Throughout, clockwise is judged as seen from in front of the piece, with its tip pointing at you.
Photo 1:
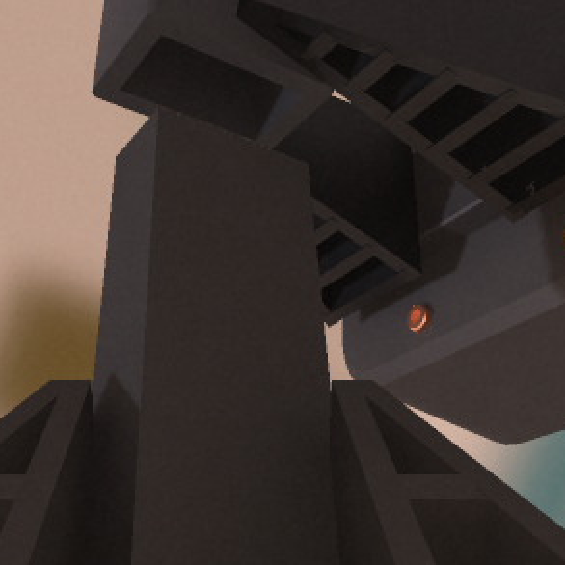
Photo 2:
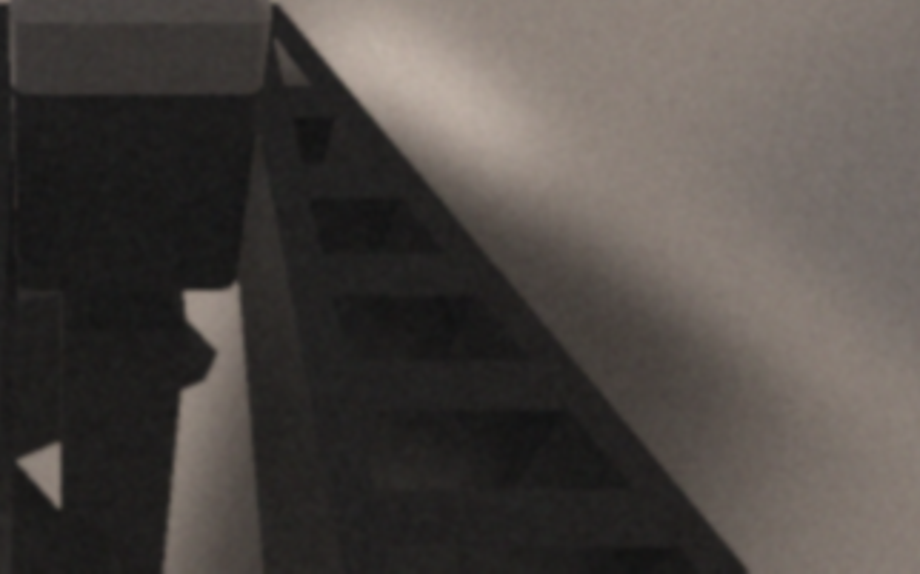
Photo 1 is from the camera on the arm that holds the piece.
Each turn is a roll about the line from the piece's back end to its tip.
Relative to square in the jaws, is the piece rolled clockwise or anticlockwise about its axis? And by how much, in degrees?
31° anticlockwise
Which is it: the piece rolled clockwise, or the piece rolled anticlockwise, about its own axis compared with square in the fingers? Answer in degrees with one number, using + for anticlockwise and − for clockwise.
31
